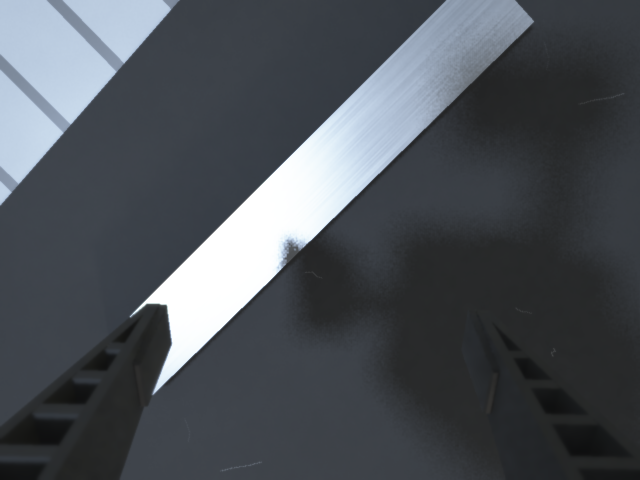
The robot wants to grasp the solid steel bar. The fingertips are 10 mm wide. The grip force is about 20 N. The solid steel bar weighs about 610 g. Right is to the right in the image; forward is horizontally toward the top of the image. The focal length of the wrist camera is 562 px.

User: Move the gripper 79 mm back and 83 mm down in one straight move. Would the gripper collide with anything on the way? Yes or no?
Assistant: No

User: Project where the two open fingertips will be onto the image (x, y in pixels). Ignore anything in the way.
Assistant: (236, 472) and (399, 475)

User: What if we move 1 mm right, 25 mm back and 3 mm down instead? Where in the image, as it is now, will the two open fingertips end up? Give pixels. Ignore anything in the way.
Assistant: (184, 433) and (463, 439)

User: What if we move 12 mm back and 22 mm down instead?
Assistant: (195, 346) and (440, 351)

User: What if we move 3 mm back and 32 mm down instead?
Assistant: (202, 302) and (433, 307)
